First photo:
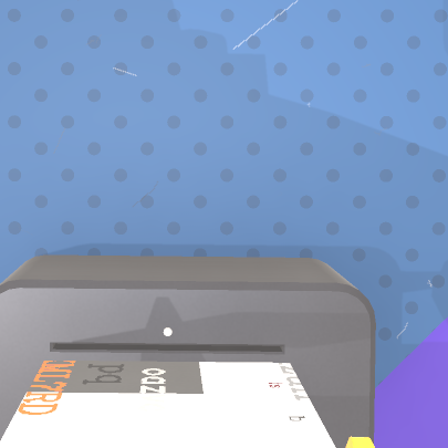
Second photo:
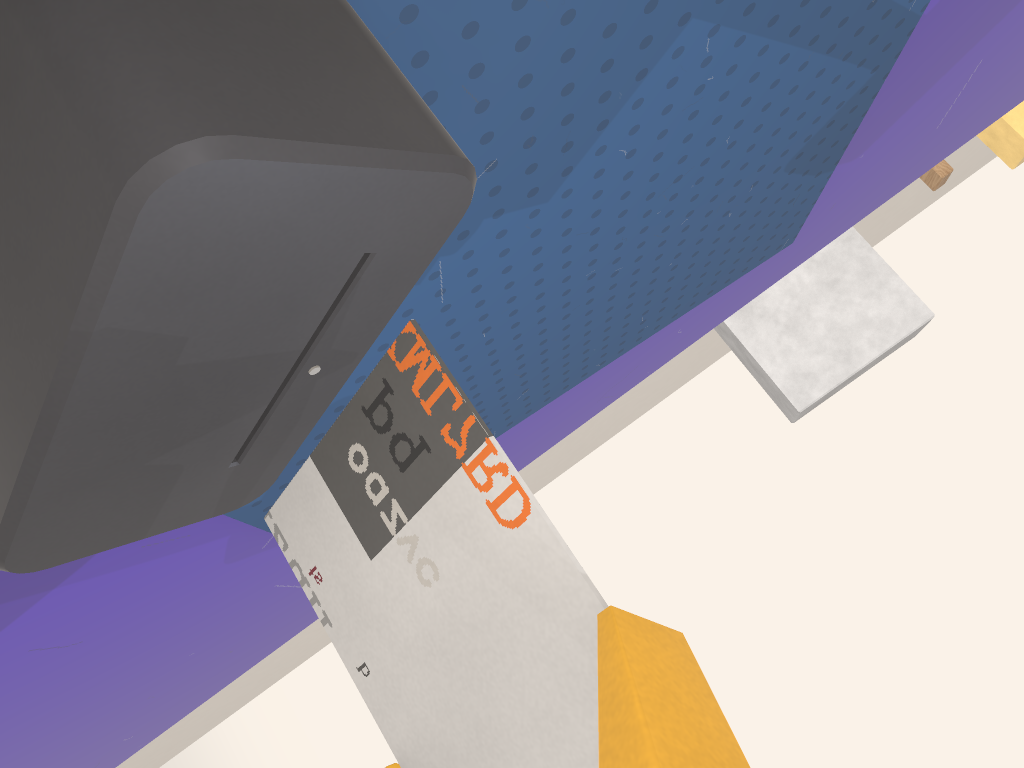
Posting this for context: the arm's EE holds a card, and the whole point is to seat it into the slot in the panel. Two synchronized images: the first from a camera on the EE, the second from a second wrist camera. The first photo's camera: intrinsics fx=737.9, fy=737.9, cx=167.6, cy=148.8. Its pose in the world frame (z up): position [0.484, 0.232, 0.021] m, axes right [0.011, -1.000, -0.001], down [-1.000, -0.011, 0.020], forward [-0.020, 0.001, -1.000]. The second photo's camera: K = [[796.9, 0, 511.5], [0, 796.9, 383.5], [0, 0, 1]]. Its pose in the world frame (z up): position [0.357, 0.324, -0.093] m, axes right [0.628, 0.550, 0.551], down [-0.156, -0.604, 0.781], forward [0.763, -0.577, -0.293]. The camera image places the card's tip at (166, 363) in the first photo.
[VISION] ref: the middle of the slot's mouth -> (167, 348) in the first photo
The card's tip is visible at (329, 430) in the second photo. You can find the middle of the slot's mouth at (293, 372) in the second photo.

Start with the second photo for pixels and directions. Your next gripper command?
It's lined up and straight, so push it straight in.
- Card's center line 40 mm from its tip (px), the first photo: (167, 438)
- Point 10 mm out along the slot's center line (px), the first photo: (167, 361)
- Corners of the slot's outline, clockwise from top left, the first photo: (56, 344), (278, 346), (278, 352), (56, 349)
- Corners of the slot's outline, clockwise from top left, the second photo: (362, 260), (369, 260), (240, 460), (233, 462)
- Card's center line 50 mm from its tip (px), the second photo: (502, 717)
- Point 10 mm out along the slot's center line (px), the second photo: (323, 422)
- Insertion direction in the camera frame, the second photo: [-0.55, -0.78, 0.29]
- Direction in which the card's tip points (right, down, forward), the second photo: [-0.55, -0.78, 0.29]
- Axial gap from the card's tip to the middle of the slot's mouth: 12 mm
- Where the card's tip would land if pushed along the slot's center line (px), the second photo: (294, 372)
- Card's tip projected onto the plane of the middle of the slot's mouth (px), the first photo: (167, 347)
